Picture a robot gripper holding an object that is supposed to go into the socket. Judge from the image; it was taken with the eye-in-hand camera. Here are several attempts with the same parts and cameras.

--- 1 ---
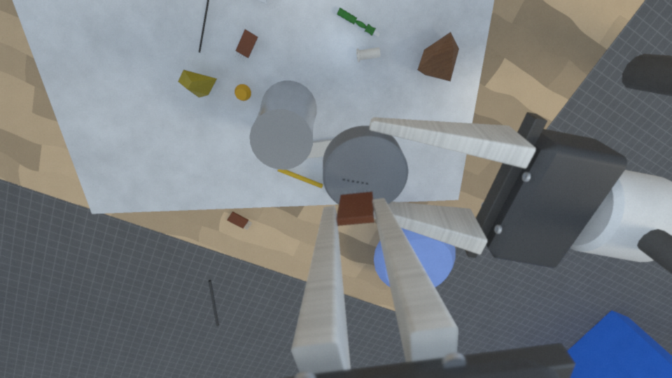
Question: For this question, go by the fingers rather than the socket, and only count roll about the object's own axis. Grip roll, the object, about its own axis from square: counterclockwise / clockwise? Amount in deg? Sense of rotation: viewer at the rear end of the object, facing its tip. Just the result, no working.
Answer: Clockwise, 0.5 degrees
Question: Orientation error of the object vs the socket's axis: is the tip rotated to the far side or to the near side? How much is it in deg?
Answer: Far side, 9.6 degrees
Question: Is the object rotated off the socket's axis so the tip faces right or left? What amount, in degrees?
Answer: Right, 5.5 degrees
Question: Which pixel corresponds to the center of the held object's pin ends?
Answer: (357, 190)
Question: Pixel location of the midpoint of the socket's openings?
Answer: (355, 181)
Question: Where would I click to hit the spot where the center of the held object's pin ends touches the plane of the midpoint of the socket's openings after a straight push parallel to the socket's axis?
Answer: (356, 187)

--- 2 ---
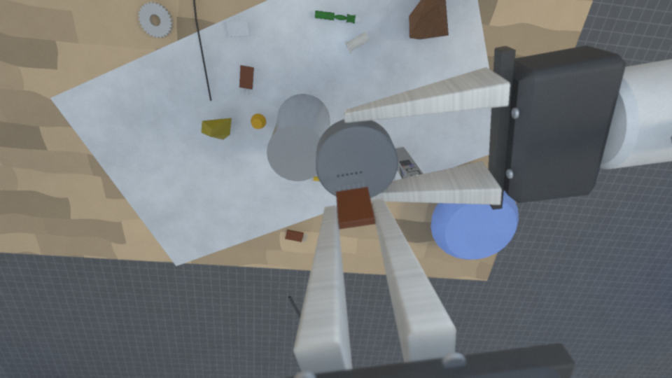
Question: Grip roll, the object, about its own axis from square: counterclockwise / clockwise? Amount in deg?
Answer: 0.0 degrees
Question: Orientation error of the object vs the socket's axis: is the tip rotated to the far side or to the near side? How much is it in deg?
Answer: 0.0 degrees
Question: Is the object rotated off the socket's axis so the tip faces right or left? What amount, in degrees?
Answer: 0.0 degrees
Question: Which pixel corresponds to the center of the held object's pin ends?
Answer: (351, 184)
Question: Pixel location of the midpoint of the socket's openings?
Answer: (349, 174)
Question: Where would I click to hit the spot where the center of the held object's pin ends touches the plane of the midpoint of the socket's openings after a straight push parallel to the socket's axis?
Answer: (349, 174)

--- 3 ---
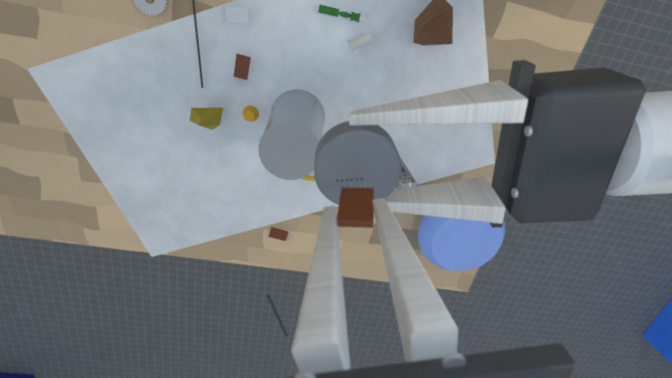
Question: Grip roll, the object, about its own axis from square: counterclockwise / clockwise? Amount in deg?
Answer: Clockwise, 6.2 degrees
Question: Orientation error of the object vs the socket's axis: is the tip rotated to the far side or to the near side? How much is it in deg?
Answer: Near side, 1.2 degrees
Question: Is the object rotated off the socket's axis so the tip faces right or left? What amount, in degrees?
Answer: Right, 8.1 degrees
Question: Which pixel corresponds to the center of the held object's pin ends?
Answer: (358, 182)
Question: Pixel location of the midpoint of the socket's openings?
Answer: (349, 179)
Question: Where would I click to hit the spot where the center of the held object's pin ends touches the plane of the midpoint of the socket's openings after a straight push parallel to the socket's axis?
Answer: (358, 181)

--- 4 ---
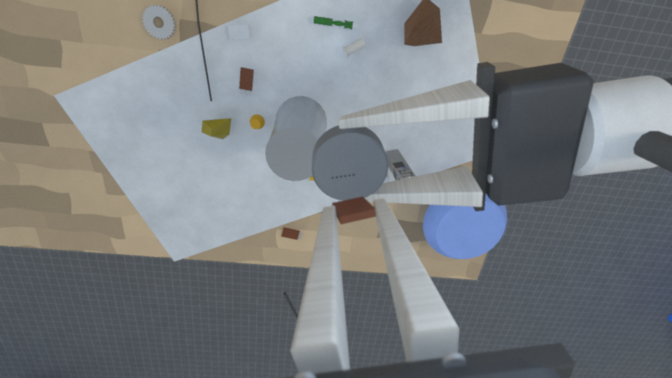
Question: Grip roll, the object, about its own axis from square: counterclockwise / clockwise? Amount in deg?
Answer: Counterclockwise, 1.5 degrees
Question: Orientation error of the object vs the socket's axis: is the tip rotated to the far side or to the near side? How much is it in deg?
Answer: Far side, 20.0 degrees
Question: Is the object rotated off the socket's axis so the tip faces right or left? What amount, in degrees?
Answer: Left, 8.0 degrees
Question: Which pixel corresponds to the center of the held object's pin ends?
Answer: (345, 199)
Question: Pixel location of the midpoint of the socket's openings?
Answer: (343, 176)
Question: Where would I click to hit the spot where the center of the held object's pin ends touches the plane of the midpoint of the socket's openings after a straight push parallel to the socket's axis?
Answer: (343, 176)

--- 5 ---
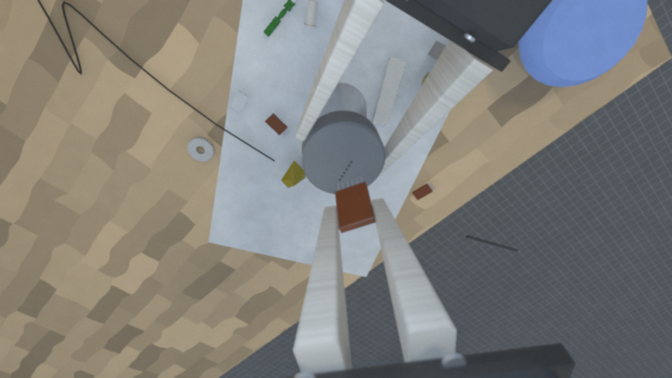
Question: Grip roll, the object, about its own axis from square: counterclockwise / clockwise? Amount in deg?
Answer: Counterclockwise, 11.8 degrees
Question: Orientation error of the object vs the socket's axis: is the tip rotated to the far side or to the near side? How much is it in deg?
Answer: Near side, 1.5 degrees
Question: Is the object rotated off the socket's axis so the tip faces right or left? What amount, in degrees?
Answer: Right, 1.6 degrees
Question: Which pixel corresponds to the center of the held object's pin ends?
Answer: (349, 181)
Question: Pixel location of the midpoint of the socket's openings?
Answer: (345, 171)
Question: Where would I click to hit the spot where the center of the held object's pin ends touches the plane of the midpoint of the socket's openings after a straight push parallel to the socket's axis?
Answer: (347, 168)

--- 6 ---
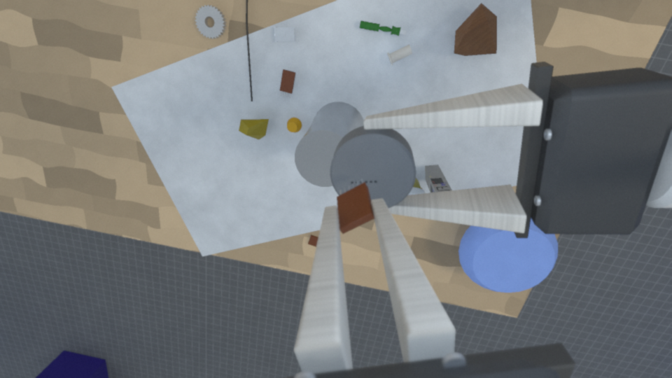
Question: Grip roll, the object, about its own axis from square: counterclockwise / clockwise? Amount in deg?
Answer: Counterclockwise, 22.0 degrees
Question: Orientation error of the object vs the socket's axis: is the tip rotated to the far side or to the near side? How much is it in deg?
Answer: Near side, 1.4 degrees
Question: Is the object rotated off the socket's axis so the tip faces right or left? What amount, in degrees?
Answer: Left, 9.1 degrees
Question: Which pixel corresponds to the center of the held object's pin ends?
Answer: (351, 184)
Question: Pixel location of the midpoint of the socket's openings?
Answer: (363, 182)
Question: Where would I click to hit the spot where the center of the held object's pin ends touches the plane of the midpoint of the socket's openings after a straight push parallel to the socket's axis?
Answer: (352, 180)
